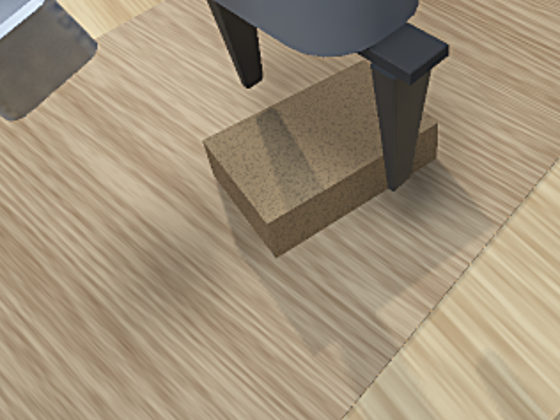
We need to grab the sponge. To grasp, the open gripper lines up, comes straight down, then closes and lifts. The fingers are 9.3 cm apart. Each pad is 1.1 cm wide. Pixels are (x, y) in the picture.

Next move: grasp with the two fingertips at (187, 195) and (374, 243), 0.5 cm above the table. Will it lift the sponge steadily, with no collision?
No.
